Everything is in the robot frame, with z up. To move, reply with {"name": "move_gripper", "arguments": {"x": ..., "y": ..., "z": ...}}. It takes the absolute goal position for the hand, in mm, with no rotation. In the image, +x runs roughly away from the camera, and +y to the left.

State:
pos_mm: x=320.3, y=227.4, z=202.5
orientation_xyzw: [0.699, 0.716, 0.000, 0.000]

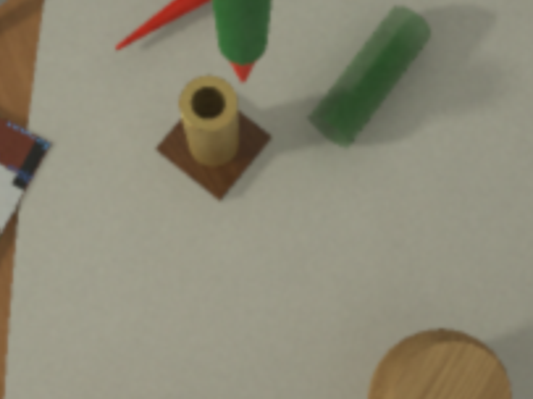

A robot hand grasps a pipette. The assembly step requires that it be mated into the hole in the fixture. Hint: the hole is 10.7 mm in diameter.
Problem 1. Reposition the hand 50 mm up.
{"name": "move_gripper", "arguments": {"x": 320.3, "y": 227.4, "z": 252.5}}
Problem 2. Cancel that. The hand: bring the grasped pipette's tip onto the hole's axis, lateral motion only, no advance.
{"name": "move_gripper", "arguments": {"x": 318.5, "y": 237.9, "z": 202.5}}
